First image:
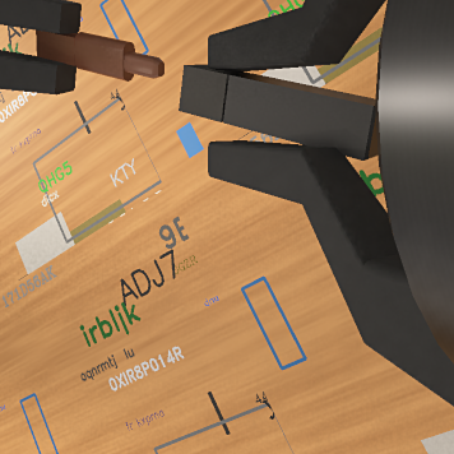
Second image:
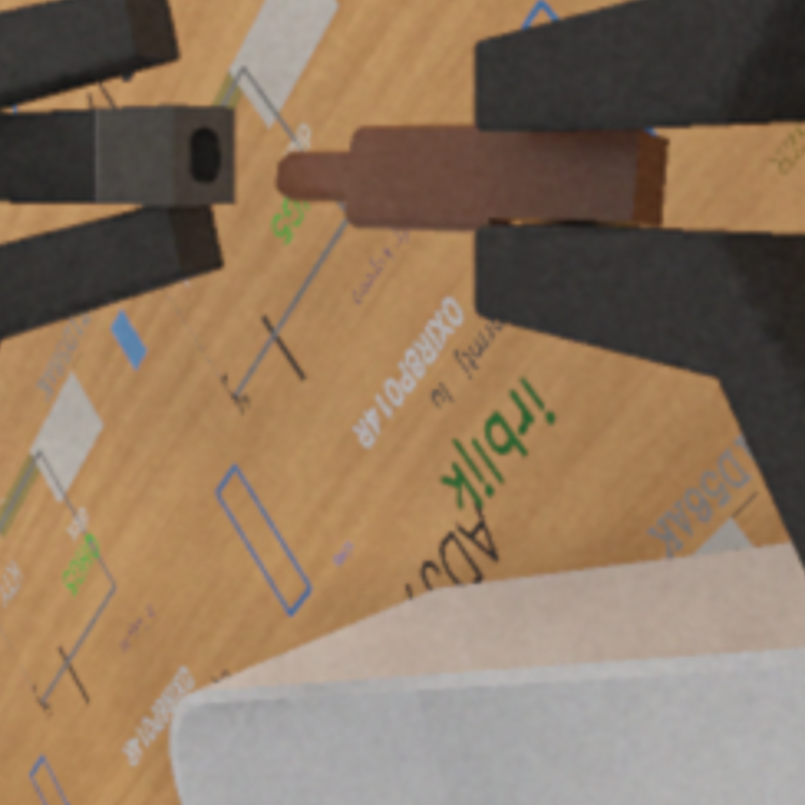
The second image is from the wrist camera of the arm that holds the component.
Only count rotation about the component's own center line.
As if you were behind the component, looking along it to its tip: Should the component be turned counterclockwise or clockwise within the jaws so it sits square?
counterclockwise
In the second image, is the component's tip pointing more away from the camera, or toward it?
away
